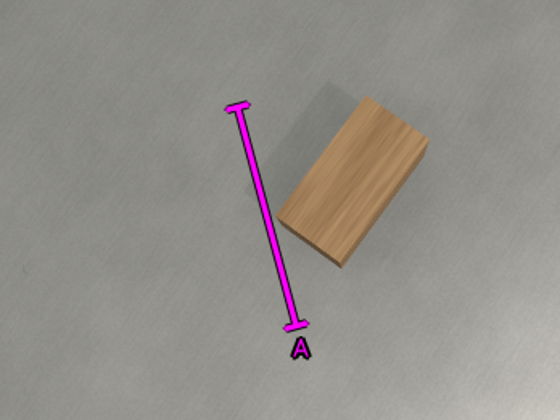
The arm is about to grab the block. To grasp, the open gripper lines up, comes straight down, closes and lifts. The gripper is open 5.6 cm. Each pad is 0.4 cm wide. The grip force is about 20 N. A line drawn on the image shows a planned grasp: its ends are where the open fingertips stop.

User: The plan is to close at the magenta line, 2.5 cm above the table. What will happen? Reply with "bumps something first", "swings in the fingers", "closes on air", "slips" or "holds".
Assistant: closes on air
